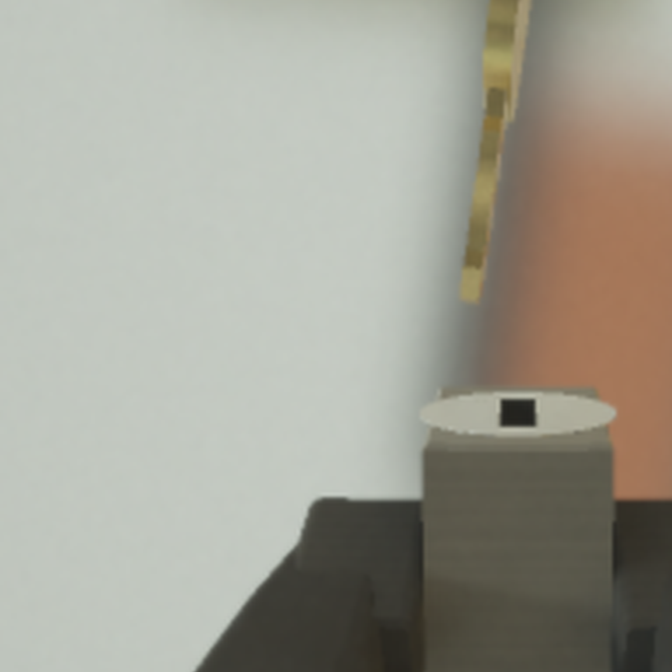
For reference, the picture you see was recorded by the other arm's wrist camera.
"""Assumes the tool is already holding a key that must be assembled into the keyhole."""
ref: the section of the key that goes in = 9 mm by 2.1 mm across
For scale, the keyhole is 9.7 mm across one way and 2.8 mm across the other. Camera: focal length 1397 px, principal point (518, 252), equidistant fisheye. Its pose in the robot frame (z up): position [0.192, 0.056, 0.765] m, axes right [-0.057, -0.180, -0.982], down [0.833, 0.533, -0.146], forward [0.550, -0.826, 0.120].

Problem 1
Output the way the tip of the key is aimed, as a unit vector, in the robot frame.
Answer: [0.71, 0.71, -0.04]

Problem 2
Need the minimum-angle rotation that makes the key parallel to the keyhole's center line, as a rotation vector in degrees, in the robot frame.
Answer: [-5, 4, -18]

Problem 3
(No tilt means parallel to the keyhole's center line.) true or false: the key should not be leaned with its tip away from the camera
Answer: false

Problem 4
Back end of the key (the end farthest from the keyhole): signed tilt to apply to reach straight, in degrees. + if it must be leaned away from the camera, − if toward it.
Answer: -18°

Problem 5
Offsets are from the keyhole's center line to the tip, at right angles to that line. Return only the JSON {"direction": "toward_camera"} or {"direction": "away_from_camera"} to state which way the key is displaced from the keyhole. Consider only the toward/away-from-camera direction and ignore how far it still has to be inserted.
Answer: {"direction": "away_from_camera"}

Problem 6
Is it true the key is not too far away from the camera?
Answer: No

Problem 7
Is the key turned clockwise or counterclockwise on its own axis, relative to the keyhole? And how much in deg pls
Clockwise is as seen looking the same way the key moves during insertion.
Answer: clockwise, 1°

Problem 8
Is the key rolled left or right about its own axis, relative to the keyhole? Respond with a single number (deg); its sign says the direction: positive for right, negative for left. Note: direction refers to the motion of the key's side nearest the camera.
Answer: -1

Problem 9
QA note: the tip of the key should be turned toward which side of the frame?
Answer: Right
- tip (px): (469, 300)
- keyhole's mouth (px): (517, 412)
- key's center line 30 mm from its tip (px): (506, 42)
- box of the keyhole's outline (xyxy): [498, 399, 537, 427]
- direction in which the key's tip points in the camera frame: [-0.13, 0.97, -0.20]
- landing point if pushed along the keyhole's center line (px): (469, 318)
